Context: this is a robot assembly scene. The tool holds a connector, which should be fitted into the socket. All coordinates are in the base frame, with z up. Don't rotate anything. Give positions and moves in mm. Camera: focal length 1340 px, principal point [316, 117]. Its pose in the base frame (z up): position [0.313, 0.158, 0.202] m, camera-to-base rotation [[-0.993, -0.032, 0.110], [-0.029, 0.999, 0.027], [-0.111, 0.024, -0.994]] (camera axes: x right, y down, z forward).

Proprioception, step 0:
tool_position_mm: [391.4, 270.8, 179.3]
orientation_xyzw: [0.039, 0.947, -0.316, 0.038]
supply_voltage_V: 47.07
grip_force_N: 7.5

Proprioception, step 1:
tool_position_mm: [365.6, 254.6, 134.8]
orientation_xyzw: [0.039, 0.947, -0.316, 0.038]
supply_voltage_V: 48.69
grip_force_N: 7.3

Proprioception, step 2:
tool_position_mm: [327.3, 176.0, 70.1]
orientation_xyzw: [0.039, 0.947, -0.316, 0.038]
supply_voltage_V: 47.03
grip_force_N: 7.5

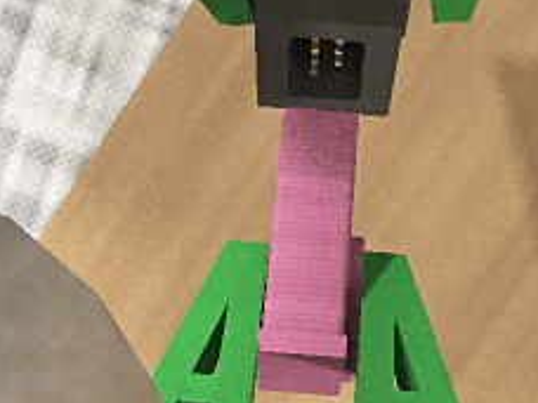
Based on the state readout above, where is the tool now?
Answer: [327.3, 176.0, 70.1]
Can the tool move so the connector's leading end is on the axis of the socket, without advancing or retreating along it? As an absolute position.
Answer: [327.3, 176.0, 70.1]
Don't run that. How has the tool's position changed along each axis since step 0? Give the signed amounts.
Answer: [-64.1, -94.8, -109.2]
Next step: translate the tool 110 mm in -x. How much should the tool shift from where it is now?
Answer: [-110.0, 0.0, 0.0]
